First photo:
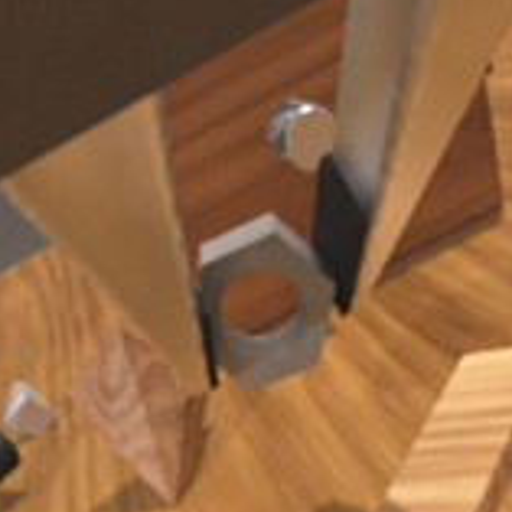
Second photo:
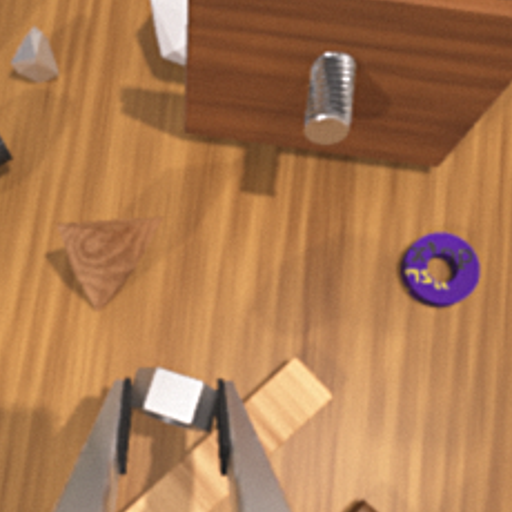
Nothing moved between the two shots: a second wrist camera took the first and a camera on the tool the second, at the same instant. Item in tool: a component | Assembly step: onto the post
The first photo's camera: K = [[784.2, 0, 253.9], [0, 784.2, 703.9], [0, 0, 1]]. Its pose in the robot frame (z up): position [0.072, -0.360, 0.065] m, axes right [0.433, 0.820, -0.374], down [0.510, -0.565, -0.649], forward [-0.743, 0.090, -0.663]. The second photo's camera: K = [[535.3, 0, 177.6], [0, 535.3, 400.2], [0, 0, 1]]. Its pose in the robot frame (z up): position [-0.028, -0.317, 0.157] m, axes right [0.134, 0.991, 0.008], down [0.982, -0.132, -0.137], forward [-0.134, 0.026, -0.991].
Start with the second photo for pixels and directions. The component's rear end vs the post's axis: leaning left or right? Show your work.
Leading end at (180, 380)
10 mm back along its center line: (167, 418)
If it were straight, that would be at (174, 420)
The difference has a component of 7.1 px left
At about 4.03 px/mm, that's 7.1 / 4.03 = 1.8 mm
Its rear end leans asin(1.8 / 10) = 10° that way, so its leading end points right
Answer: left

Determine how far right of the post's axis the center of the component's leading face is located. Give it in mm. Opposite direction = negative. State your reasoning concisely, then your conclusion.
Leading end at (180, 380), post at (326, 131)
Gap along the axis ≈ 71.2 mm
Pushed straight on, it lands at (217, 121)
Its miss has a component of 109.8 px left
Scale that way ≈ 3.8 px/mm
Offset = 109.8 / 3.8 = 28.9 mm
Answer: -28.9
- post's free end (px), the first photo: (312, 139)
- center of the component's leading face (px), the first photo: (259, 293)
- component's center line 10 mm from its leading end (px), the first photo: (262, 316)
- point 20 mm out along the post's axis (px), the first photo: (338, 150)
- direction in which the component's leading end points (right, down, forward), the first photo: [-0.03, -0.71, 0.71]
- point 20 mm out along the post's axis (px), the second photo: (318, 202)
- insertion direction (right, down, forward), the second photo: [0.14, -0.98, 0.14]
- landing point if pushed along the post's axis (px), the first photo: (195, 211)
